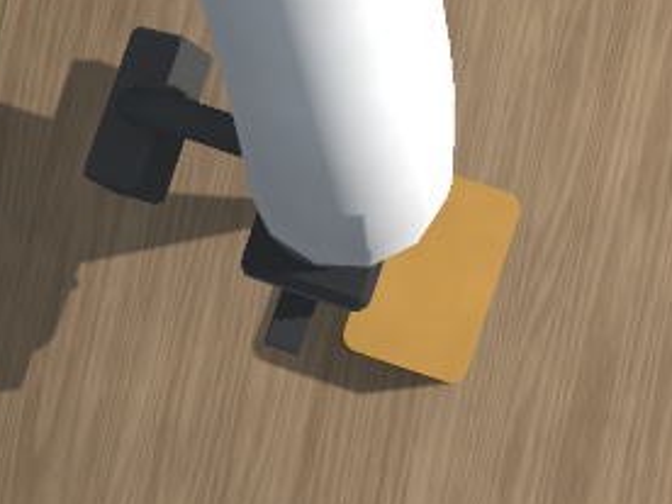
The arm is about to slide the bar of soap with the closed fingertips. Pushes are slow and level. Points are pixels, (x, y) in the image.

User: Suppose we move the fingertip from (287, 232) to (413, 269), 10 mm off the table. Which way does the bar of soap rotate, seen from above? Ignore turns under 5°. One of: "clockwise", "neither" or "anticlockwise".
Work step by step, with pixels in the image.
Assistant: In the image, it goes mostly right.
The center of mass is at (429, 273).
The push's line passes through the center of mass.
Pushing right, through the center of mass, slides it with almost no turn.
Answer: neither
